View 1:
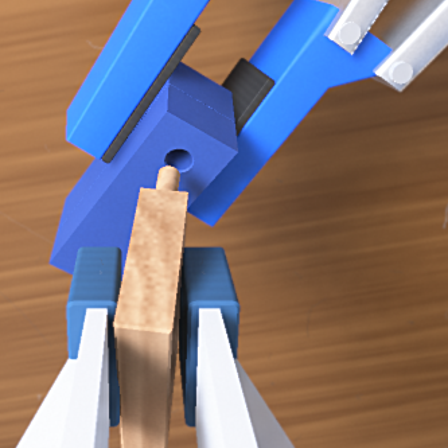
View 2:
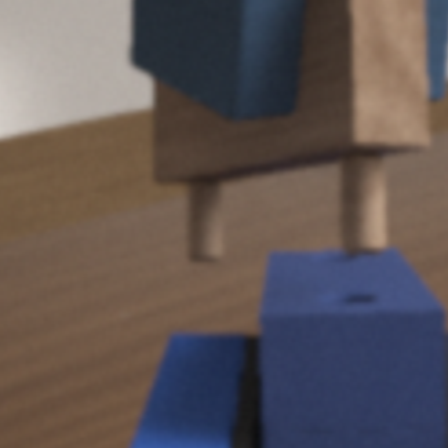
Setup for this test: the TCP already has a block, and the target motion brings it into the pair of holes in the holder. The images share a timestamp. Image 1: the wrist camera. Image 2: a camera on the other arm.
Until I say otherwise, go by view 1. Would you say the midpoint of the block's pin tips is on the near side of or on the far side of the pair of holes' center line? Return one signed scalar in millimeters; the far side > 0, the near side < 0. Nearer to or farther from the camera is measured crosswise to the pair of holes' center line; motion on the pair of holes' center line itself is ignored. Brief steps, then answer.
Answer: View 1: leading end at [167, 228], pair of holes at [135, 212]
View 2: leading end at [276, 259], pair of holes at [340, 275]
Let g be the gap along the axis, d the offset away from view 1's camera, and s the offset to the right in view 1
s ≈ 7.0 mm
In view 1 it looks 2.7 mm out along the axis: 0.66 g + 0.75 d - 0.03 s = 2.7
In view 2 it looks 2.0 mm out along the axis: 0.99 g + 0.11 d - 0.07 s = 2.0
Solving: g = 2.3 mm, d = 1.8 mm
Final answer: 1.8
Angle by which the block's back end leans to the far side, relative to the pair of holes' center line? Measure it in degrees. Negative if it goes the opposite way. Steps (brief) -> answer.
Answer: If it were straight, the block would be seen about 42° from end-on
It's seen about 49° from end-on
Its back end leans 49 - 42 = 7° to the far side, so its leading end points to the near side
Final answer: 7
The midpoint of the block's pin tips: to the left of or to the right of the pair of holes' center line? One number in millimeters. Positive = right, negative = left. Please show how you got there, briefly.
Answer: Leading end at [167, 228], pair of holes at [135, 212]
Gap along the axis ≈ 2.2 mm
Pushed straight in, it lands at [168, 221]
Its miss has a component of 32.7 px right
Scale that way ≈ 4.65 px/mm
Offset = 32.7 / 4.65 = 7.0 mm
Final answer: 7.0
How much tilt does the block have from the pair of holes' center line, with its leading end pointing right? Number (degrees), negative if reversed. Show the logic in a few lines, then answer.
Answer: Leading end at [167, 228]
30 mm back along its center line: [149, 356]
If it were straight, that would be at [162, 346]
The difference has a component of 11.7 px left
At about 5.73 px/mm, that's 11.7 / 5.73 = 2.0 mm
Its back end leans asin(2.0 / 30) = 4° that way, so its leading end points right
Final answer: 4
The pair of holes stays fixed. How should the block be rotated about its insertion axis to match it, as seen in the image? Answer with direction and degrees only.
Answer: clockwise 32 degrees
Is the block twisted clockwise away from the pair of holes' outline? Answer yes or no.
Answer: No
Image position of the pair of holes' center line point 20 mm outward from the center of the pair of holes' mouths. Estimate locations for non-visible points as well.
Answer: [128, 282]
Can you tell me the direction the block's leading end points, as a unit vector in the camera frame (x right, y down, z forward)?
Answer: [0.14, -0.65, 0.75]
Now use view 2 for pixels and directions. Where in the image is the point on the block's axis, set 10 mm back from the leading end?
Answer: [273, 167]
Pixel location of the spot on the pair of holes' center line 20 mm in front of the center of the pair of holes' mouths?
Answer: [336, 93]
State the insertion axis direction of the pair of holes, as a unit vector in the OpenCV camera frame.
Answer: [0.03, 0.99, 0.16]
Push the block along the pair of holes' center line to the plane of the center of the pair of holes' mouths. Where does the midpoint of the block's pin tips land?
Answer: [276, 279]
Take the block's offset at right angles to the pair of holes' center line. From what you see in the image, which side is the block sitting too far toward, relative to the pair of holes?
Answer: The left
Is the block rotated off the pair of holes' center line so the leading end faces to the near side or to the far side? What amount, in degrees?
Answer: 8° to the near side
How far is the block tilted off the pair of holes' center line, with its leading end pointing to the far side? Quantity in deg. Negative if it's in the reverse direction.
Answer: -8
